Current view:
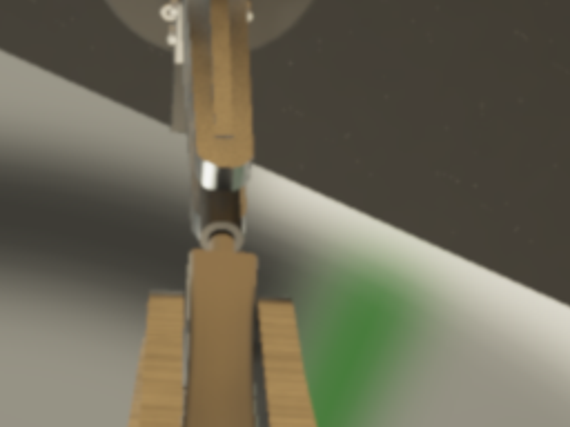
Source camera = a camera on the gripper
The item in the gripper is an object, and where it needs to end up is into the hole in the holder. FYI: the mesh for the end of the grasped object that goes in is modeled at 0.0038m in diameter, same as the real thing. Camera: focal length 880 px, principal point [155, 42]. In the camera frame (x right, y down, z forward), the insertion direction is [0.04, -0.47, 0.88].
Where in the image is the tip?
[222, 242]
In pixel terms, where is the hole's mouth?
[221, 239]
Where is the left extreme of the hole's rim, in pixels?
[208, 239]
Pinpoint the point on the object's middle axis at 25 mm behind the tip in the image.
[218, 397]
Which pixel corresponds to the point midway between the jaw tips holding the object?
[217, 305]
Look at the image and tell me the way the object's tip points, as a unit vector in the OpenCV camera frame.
[0.08, -0.60, 0.80]
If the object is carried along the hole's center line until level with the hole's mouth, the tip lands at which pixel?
[221, 230]
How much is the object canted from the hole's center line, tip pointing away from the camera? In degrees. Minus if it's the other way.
-9
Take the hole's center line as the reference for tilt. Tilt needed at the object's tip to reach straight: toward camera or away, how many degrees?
Away, 9°
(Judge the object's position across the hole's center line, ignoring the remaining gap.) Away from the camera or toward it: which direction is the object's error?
Toward the camera.
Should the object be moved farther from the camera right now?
Yes
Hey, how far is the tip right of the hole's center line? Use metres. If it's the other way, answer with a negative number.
0.0001
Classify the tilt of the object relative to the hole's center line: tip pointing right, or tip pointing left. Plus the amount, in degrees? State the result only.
Right, 3°
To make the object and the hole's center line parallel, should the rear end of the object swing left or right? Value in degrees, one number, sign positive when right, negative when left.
3
